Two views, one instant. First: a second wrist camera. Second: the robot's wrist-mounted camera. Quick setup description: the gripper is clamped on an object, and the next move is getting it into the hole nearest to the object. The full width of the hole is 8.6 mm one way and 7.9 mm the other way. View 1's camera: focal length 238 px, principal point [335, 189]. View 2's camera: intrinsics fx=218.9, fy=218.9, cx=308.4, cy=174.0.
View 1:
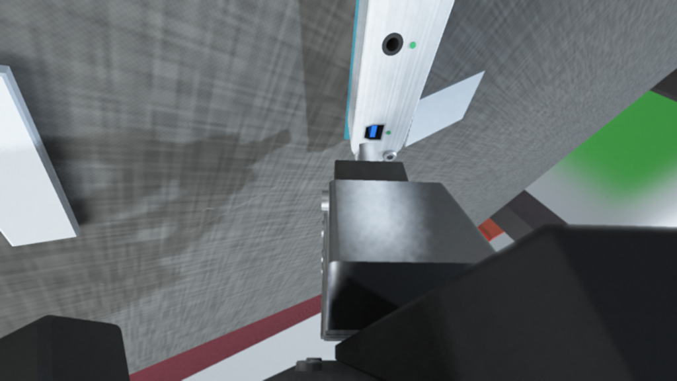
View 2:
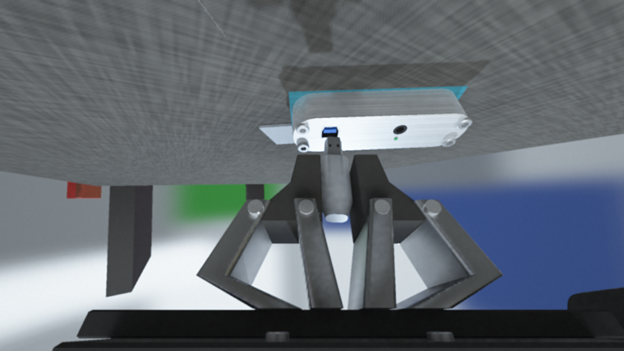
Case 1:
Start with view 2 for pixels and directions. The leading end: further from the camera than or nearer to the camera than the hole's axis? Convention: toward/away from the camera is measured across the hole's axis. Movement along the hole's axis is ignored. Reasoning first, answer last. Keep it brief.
View 2: leading end at [332, 142], hole at [330, 132]
View 1: leading end at [366, 148], hole at [373, 132]
Let g be the gap along the axis, d the offset away from view 2's camera, and s the offset to the right in view 2
s ≈ 0.8 mm
In view 2 it looks 4.7 mm out along the axis: 0.74 g + 0.67 d = 4.7
In view 1 it looks -4.2 mm across the axis (right is positive): 0.98 d + 0.17 s = -4.2
Solving: g = 10.4 mm, d = -4.4 mm
So: Nearer

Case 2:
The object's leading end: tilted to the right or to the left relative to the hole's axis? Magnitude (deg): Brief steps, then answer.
Leading end at [332, 142]
30 mm back along its center line: [335, 197]
If it were straight, that would be at [340, 200]
The difference has a component of 4.5 px to the left
At about 2.58 px/mm, that's 4.5 / 2.58 = 1.7 mm
Its tail end leans asin(1.7 / 30) = 3° that way, so its leading end points to the right
So: Right, 3°

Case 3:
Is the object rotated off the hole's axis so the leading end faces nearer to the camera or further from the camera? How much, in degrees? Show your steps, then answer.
If it were straight, the object would be seen about 51° from end-on
It's seen about 45° from end-on
Its tail end leans 51 - 45 = 6° nearer to the camera, so its leading end points further from the camera
So: Further, 6°

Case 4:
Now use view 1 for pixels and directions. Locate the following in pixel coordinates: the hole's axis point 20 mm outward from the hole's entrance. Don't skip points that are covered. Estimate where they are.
[381, 165]

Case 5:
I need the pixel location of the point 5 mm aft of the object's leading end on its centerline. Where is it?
[367, 157]

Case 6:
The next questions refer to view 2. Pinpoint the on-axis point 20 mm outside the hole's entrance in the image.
[334, 164]

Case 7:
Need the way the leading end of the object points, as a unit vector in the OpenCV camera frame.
[0.03, -0.80, 0.60]

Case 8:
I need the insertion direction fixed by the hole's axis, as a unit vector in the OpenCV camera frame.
[-0.04, -0.85, 0.52]

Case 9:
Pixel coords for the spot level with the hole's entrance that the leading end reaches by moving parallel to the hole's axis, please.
[330, 126]

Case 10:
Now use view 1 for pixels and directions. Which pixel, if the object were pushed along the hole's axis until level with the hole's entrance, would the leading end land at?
[363, 132]
